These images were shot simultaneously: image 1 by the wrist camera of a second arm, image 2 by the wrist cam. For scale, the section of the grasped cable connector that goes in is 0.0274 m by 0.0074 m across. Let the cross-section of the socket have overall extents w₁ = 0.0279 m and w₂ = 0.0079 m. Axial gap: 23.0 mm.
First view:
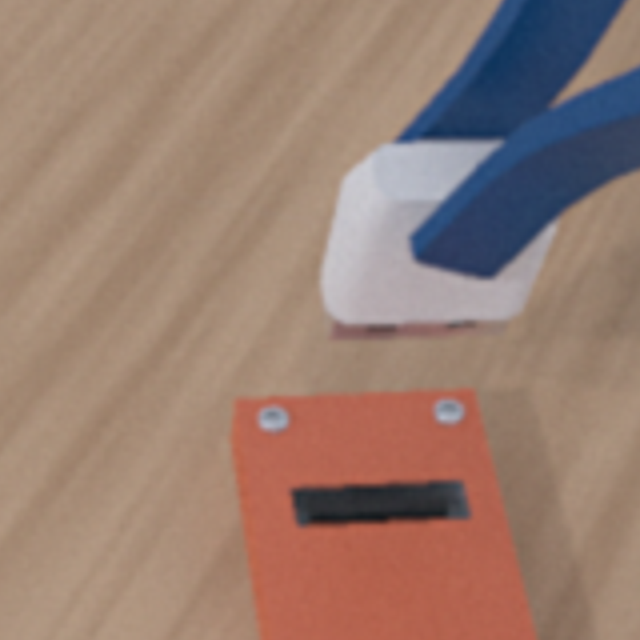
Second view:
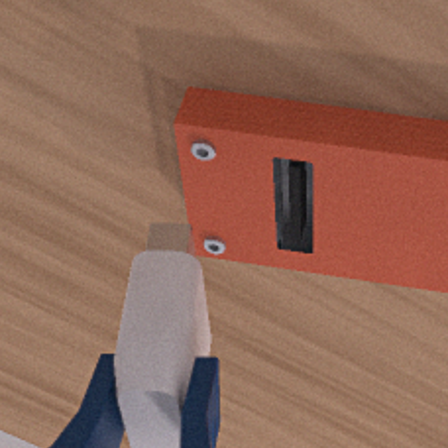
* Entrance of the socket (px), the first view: (380, 503)
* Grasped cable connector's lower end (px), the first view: (413, 318)
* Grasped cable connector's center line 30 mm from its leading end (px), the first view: (455, 188)
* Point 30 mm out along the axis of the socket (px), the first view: (411, 372)
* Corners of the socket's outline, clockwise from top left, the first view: (289, 487), (463, 479), (472, 518), (296, 527)
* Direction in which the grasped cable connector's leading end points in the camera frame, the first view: [-0.07, 0.41, 0.91]
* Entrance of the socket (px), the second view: (294, 208)
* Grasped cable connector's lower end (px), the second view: (178, 270)
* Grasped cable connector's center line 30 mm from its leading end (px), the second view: (157, 409)
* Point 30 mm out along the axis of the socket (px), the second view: (261, 328)
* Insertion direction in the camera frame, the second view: [0.18, -0.77, 0.61]
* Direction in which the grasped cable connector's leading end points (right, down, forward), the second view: [0.03, -0.78, 0.63]
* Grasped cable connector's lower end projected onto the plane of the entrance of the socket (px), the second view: (209, 181)
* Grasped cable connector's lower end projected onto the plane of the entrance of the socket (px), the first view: (390, 418)
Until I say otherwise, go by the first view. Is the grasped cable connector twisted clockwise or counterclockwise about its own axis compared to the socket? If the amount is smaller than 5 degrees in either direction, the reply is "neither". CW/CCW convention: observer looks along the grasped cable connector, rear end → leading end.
neither
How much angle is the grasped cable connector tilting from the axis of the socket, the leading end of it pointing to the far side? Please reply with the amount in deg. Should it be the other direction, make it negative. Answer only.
+8
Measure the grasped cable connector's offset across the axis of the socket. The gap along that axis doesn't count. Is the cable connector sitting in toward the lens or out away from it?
out
